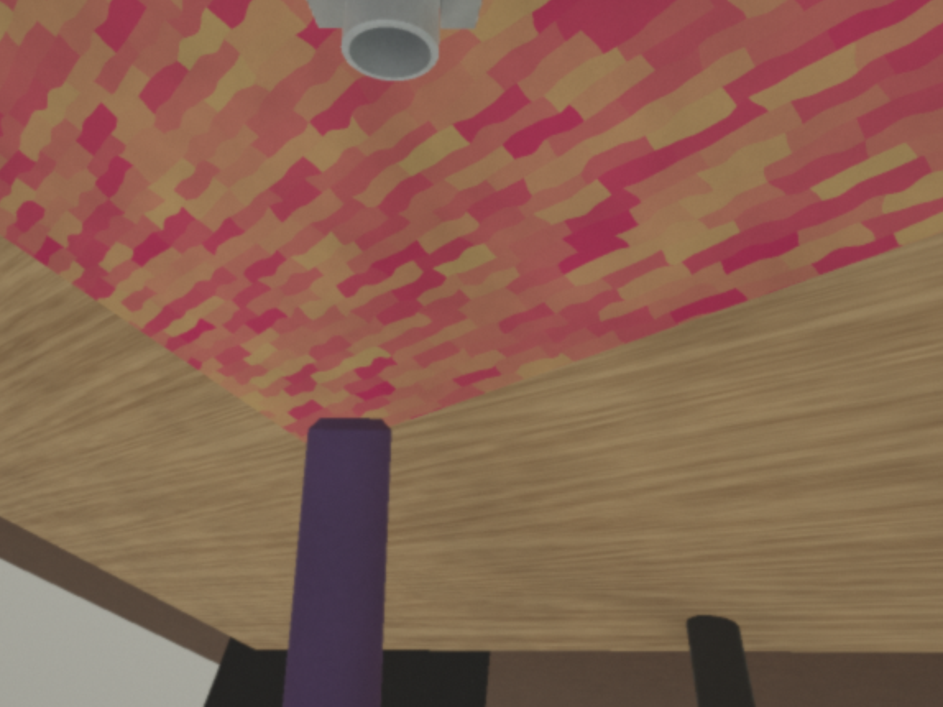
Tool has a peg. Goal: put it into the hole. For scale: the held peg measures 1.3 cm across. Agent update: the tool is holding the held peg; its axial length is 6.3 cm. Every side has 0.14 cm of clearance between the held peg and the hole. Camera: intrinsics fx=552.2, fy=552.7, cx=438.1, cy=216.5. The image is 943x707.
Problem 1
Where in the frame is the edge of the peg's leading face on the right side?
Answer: x=381, y=418

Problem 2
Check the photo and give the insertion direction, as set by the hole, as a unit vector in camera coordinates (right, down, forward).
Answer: [0.02, -0.94, 0.34]

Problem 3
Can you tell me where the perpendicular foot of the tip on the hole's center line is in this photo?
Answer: x=369, y=418

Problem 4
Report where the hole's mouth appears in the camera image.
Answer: x=390, y=54

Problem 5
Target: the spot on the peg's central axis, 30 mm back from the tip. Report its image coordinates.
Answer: x=335, y=649

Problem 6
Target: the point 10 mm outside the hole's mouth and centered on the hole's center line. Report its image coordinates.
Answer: x=387, y=99

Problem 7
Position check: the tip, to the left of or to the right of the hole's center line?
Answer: left

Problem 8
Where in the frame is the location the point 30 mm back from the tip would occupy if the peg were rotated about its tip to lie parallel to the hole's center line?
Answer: x=335, y=648

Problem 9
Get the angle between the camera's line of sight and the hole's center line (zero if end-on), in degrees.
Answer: 54°

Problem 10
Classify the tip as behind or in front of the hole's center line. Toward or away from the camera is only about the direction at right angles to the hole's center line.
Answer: behind

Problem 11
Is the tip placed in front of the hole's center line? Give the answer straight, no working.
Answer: no

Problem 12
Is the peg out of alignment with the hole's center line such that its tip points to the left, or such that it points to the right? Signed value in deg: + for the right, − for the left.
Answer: 0

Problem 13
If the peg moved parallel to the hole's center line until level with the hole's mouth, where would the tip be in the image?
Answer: x=375, y=63

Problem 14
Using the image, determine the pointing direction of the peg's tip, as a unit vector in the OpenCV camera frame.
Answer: [0.01, -0.94, 0.35]
